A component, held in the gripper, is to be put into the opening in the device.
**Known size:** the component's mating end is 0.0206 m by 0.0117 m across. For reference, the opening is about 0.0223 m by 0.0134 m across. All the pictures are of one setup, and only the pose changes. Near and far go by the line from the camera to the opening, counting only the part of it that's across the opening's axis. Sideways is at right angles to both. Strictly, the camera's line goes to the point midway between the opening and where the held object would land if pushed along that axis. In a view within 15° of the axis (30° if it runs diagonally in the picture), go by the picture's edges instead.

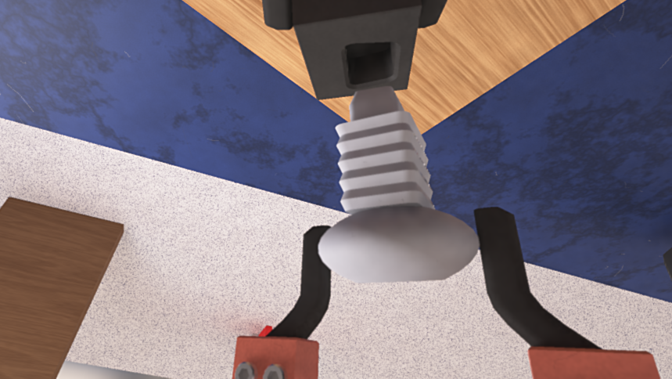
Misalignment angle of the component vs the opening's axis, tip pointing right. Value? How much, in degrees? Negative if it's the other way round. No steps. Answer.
0
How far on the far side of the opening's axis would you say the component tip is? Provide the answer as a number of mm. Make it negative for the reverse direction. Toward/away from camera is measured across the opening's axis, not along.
-2

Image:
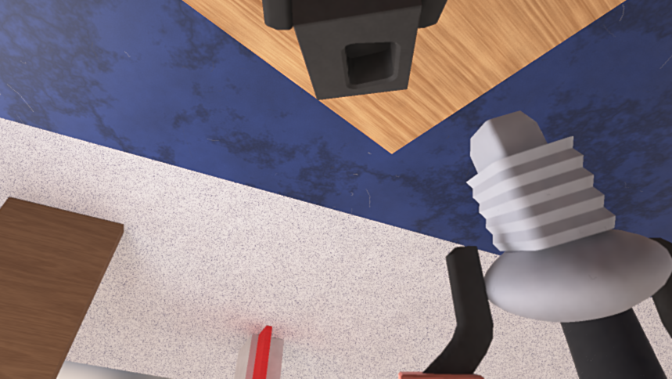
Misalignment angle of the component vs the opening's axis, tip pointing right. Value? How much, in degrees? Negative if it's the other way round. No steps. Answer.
-13

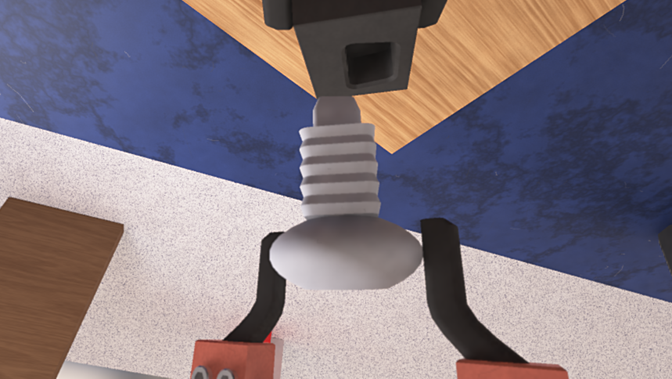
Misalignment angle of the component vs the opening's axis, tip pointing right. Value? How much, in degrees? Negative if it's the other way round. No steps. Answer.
1
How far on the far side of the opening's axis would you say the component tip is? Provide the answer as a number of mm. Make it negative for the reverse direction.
-2

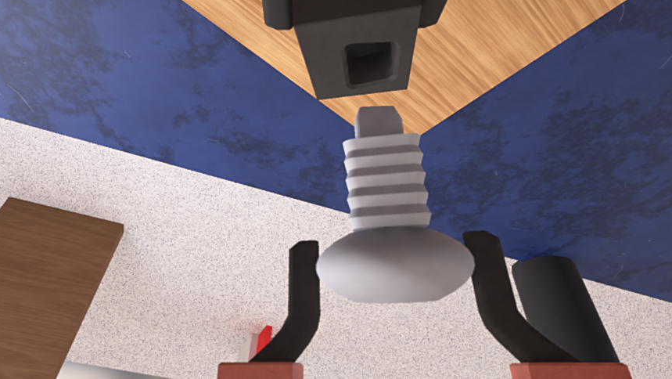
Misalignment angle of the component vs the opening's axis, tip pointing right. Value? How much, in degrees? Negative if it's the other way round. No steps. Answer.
0
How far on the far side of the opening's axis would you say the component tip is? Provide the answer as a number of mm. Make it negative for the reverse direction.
0

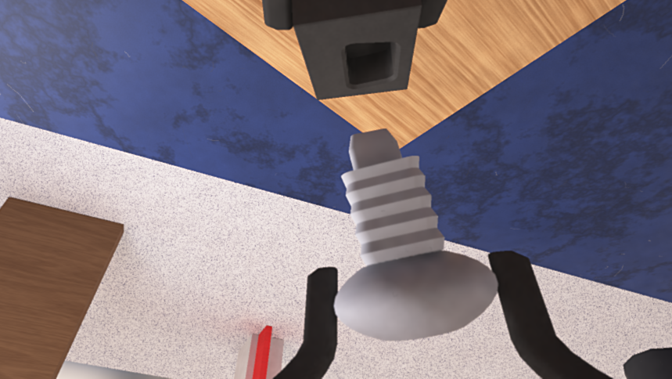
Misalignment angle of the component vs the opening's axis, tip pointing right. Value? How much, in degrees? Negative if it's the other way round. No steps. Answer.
-9
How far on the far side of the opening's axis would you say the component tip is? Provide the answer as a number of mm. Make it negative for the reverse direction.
-1

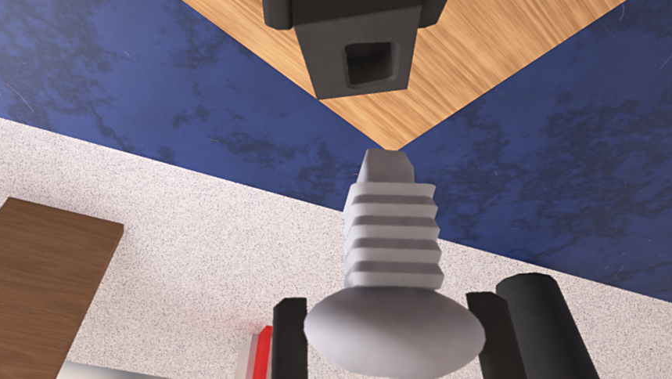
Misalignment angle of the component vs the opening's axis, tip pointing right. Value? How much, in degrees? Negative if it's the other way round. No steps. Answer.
3
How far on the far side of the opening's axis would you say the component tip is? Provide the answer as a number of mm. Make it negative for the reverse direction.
-3
